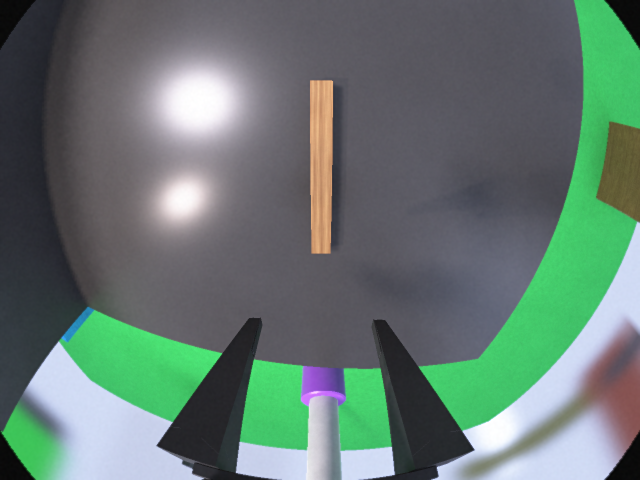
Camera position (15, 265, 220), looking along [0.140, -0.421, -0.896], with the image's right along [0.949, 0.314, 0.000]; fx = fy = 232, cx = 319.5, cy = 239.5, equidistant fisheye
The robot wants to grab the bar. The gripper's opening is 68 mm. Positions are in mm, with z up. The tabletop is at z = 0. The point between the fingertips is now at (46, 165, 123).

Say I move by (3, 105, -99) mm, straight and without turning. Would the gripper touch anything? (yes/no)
no

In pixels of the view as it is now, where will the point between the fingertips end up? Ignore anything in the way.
(361, 142)

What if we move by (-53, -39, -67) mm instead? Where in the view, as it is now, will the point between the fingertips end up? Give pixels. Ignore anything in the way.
(249, 282)

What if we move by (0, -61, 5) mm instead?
(292, 376)

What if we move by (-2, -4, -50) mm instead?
(313, 280)

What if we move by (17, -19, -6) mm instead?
(332, 339)
